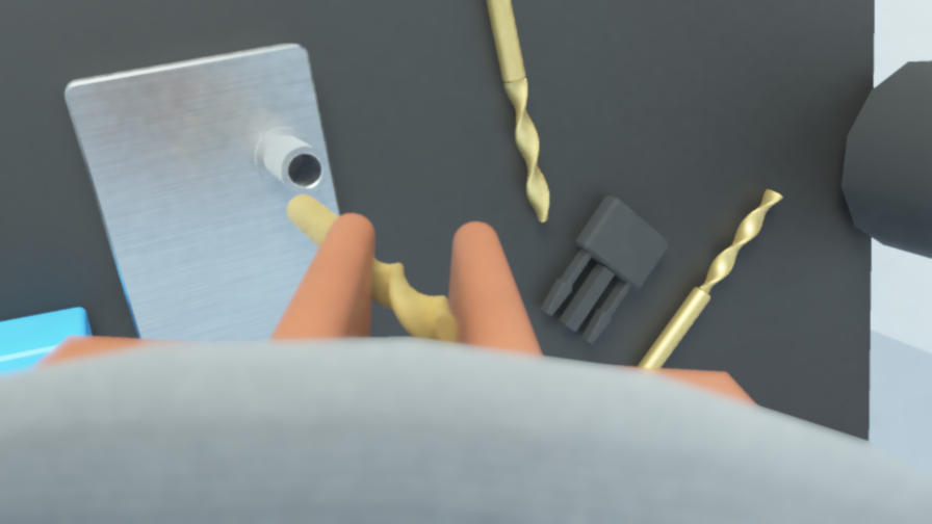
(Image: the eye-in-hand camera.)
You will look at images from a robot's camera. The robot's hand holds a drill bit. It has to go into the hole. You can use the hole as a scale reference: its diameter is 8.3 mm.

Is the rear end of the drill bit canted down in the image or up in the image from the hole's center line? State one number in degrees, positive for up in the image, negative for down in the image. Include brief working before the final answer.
Leading end at [302, 209]
50 mm back along its center line: [372, 268]
If it were straight, that would be at [372, 269]
The difference has a component of 1.0 px up in the image
At about 5.71 px/mm, that's 1.0 / 5.71 = 0.2 mm
Its rear end leans asin(0.2 / 50) = 0° that way
Answer: 0
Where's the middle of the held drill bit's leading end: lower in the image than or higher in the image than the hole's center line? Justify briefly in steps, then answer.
Leading end at [302, 209], hole at [305, 170]
Gap along the axis ≈ 21.2 mm
Pushed straight in, it lands at [282, 192]
Its miss has a component of 20.2 px down in the image
Scale that way ≈ 4.05 px/mm
Offset = 20.2 / 4.05 = 5.0 mm
Answer: lower
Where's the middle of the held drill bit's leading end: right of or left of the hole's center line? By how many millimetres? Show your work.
Leading end at [302, 209], hole at [305, 170]
Gap along the axis ≈ 21.2 mm
Pushed straight in, it lands at [282, 192]
Its miss has a component of 24.6 px left
Scale that way ≈ 4.08 px/mm
Offset = 24.6 / 4.08 = 6.0 mm
Answer: 6.0 mm left
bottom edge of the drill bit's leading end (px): [303, 222]
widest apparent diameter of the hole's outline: 34 px
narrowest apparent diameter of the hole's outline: 33 px
